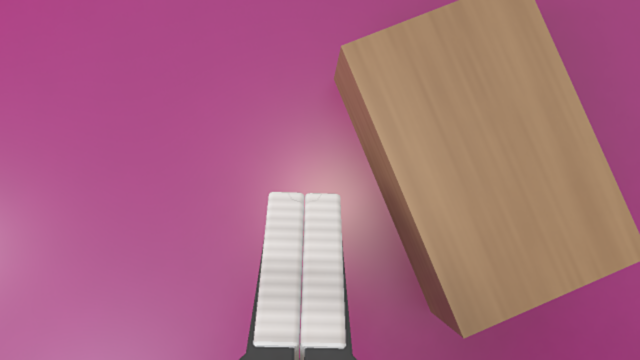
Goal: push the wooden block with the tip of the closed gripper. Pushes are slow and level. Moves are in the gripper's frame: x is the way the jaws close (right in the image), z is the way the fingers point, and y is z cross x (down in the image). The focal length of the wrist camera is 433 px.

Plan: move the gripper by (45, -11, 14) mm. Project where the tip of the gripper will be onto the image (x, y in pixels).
(459, 160)

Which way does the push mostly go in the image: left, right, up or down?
right

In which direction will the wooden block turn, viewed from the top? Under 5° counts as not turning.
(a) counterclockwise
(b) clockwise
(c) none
c
